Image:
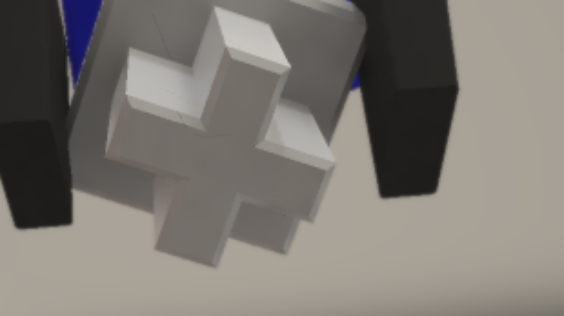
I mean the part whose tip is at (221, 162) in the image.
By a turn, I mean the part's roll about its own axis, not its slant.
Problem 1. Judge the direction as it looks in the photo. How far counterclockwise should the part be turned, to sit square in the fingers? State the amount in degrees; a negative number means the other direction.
+23
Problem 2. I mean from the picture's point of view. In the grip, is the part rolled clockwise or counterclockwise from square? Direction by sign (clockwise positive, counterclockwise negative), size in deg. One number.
+23
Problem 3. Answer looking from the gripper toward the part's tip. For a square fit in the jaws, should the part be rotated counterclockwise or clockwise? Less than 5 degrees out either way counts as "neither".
Clockwise
